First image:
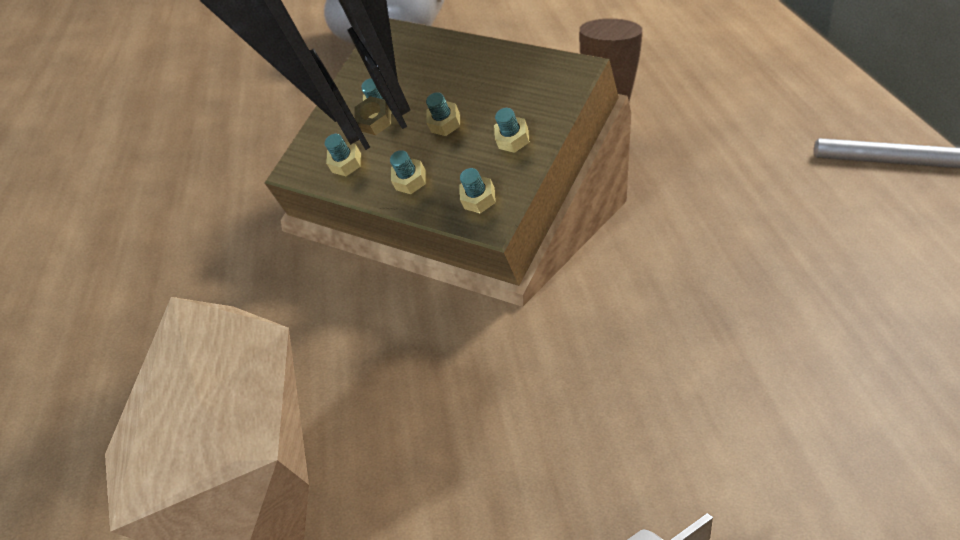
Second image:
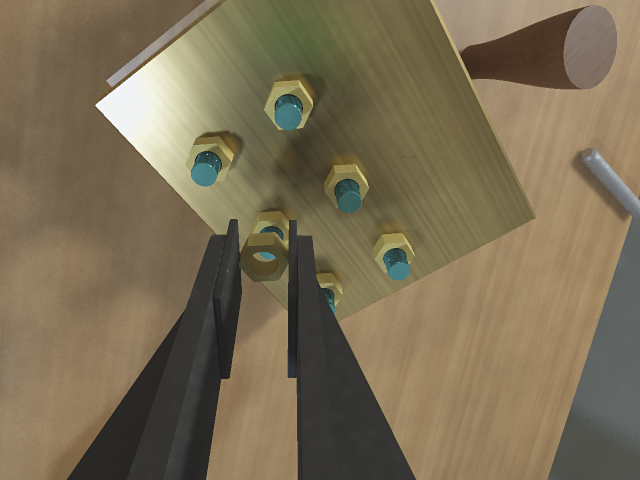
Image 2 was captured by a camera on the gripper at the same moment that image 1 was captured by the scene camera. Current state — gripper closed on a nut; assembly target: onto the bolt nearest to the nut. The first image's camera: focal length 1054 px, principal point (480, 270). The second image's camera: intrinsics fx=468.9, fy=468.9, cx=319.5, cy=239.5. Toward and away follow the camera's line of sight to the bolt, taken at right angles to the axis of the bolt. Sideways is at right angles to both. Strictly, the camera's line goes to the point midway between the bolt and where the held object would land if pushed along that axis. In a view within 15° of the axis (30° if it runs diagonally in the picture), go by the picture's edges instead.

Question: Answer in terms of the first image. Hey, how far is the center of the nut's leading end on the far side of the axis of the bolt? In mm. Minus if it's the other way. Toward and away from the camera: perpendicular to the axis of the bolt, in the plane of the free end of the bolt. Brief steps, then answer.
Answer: The first image: leading end at (376, 121), bolt at (398, 157)
The second image: leading end at (265, 250), bolt at (270, 250)
Let g be the gap along the axis, d the offset away from the first image's camera, and s the offset to the right in the first image
s ≈ -0.8 mm
In the first image it looks 12.5 mm out along the axis: 0.69 g + 0.73 d = 12.5
In the second image it looks 0.0 mm out along the axis: 0.55 g - 0.83 d - 0.03 s = 0.0
Solving: g = 10.6 mm, d = 7.1 mm
=> 7.1
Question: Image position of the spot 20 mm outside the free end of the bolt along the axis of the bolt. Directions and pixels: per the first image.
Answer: (375, 114)
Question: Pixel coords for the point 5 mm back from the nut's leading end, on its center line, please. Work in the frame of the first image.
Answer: (370, 110)
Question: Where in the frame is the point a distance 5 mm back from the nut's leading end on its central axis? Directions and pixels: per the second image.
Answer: (263, 263)
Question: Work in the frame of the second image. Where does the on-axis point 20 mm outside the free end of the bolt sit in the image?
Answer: (266, 301)
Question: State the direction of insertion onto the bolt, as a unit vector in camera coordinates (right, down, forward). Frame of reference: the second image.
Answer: [-0.05, -0.53, 0.85]
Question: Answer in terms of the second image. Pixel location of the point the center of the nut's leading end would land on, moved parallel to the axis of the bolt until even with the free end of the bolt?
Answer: (267, 225)
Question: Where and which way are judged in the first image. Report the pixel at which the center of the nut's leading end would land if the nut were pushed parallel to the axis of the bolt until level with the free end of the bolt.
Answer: (388, 143)
